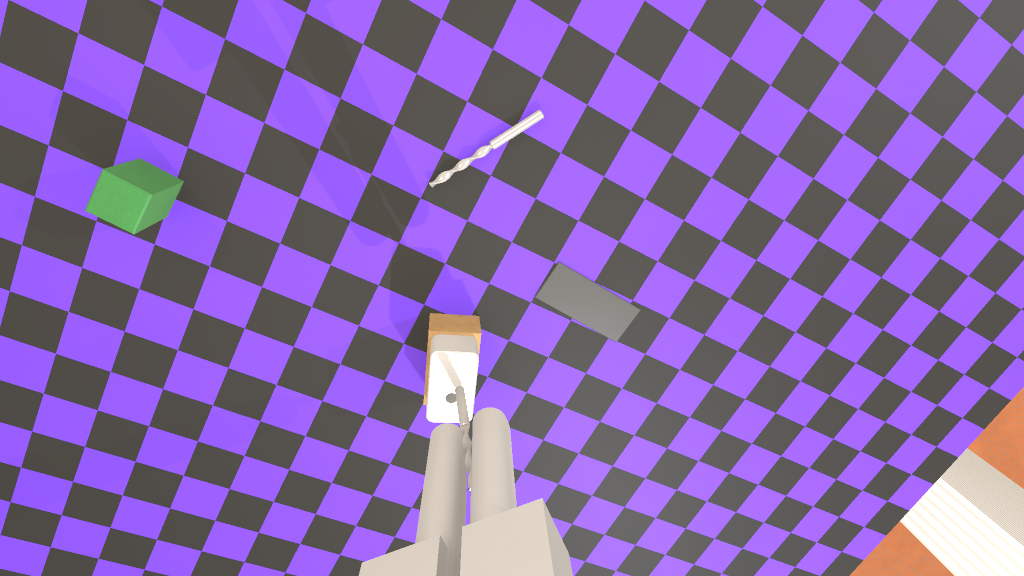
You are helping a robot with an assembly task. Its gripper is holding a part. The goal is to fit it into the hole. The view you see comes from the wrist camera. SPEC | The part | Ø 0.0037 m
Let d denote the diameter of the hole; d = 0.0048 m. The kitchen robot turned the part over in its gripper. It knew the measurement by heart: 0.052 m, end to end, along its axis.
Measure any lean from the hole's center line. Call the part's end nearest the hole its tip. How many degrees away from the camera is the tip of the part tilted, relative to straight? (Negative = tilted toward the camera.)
-2°
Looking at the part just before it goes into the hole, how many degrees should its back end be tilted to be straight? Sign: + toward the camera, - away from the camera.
+2°
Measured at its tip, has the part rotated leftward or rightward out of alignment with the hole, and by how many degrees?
Leftward, 4°
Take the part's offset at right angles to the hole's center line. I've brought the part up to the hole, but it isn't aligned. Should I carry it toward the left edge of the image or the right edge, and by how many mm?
The left edge, 3.3 mm
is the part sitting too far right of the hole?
yes
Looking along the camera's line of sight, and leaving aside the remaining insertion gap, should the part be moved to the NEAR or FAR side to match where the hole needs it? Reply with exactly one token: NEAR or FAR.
FAR
